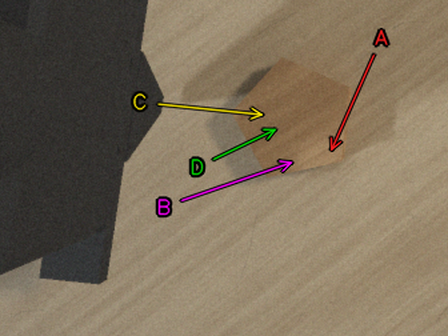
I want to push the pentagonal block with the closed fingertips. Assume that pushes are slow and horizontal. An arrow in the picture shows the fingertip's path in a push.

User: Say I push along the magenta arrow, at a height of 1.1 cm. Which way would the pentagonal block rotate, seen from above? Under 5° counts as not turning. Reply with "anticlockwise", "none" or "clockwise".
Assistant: anticlockwise
